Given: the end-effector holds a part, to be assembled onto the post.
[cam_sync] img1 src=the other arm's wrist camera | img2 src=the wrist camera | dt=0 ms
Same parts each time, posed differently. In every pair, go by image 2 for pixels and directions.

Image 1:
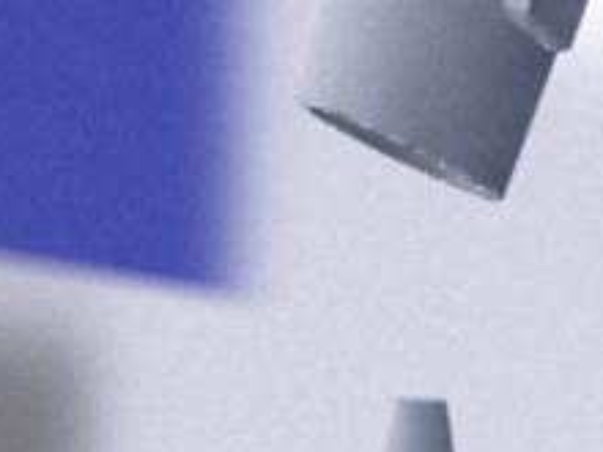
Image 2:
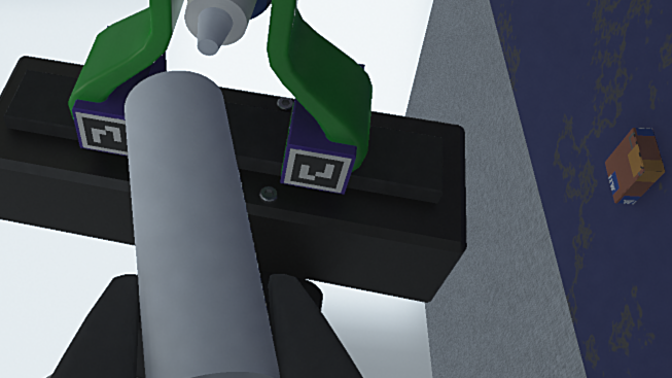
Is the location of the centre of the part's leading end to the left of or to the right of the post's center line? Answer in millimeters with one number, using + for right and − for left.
-2.9
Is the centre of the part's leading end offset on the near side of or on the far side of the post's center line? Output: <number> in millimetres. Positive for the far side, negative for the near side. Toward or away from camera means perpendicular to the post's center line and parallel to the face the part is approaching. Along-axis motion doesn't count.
-2.1
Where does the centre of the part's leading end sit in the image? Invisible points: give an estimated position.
[174, 105]
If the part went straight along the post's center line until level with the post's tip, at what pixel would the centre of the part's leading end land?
[196, 36]

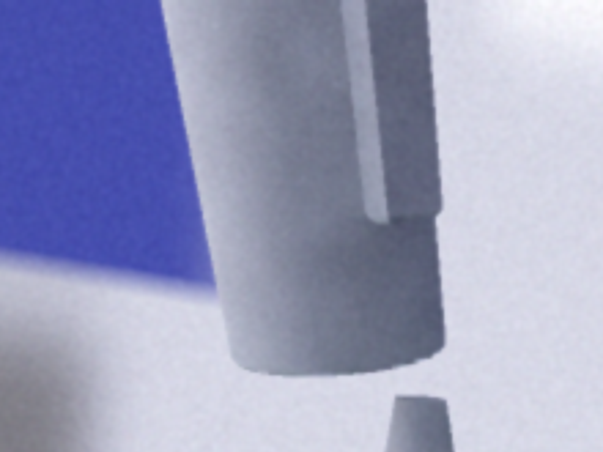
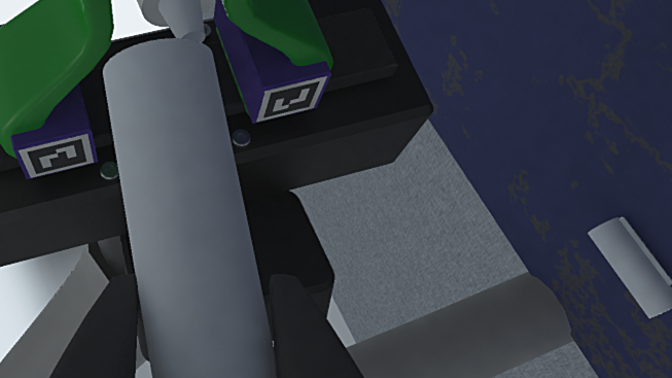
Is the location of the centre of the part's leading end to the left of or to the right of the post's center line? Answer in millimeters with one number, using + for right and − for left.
-6.8
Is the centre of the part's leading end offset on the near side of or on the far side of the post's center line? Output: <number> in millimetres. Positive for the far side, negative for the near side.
-1.9
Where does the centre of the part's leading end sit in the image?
[157, 63]
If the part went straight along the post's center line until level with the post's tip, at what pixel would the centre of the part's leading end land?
[152, 46]

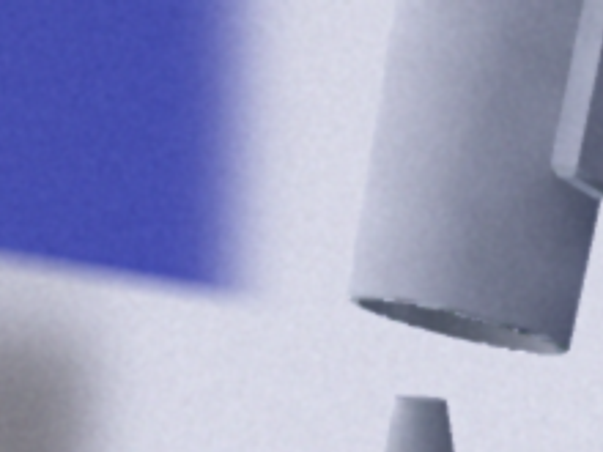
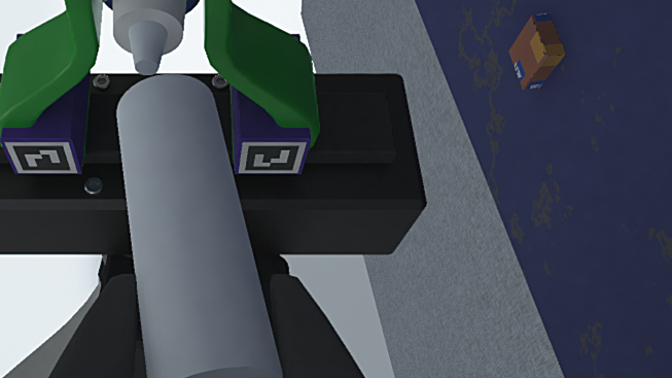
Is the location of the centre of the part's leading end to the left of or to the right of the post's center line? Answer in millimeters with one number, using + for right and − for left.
3.8
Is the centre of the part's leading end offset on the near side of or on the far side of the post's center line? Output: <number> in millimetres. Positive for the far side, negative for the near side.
4.4
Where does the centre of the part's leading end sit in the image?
[166, 109]
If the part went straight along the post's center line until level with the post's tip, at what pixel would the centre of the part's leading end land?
[166, 83]

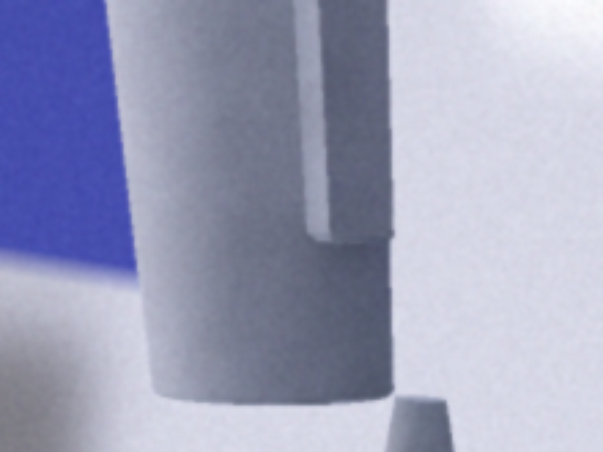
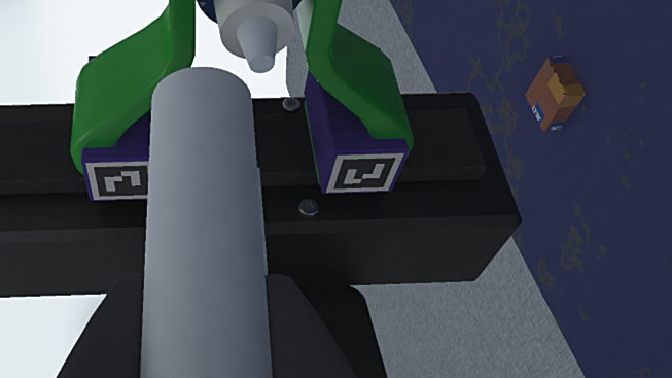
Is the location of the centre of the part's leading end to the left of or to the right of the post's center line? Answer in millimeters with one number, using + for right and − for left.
-11.4
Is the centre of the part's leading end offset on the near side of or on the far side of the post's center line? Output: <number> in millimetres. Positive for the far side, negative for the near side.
7.1
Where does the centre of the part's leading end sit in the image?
[201, 100]
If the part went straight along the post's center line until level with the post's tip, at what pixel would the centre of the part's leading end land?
[201, 98]
